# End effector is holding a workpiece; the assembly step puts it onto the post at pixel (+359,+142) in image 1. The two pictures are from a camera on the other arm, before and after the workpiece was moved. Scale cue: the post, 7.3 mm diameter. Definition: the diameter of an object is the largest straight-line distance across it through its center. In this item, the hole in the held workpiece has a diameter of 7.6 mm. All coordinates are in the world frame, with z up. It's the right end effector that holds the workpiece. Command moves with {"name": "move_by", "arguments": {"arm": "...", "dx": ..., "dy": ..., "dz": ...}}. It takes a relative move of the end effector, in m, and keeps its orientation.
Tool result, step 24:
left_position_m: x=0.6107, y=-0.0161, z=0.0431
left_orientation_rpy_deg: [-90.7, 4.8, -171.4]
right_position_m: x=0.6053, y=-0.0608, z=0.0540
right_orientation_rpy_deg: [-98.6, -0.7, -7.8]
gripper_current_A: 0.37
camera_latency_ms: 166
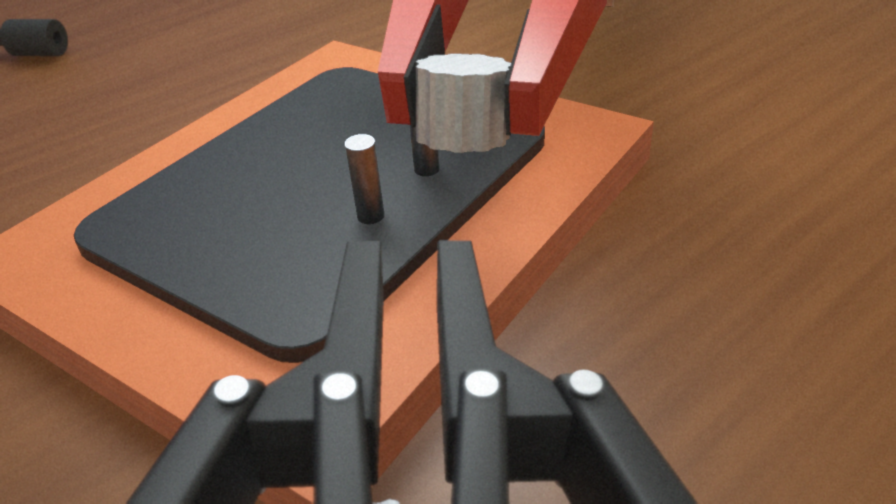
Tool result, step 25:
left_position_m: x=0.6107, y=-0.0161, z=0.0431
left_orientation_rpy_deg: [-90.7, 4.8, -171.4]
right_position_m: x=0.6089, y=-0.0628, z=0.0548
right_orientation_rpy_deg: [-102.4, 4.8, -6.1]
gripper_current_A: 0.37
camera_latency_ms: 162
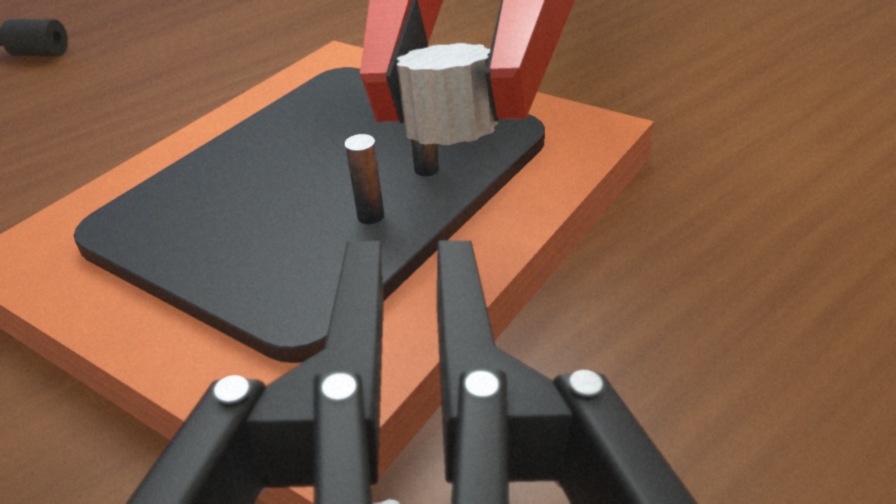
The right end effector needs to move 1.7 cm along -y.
{"name": "move_by", "arguments": {"arm": "right", "dx": 0.0000, "dy": -0.0170, "dz": 0.0000}}
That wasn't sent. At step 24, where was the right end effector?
x=0.6053, y=-0.0608, z=0.0540
